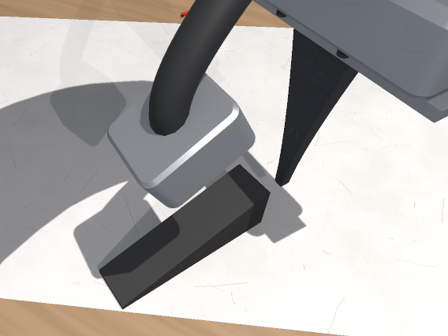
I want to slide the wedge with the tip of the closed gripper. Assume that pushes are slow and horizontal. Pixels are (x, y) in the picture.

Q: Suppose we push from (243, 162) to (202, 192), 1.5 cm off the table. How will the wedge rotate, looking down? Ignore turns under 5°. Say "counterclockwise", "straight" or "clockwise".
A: straight
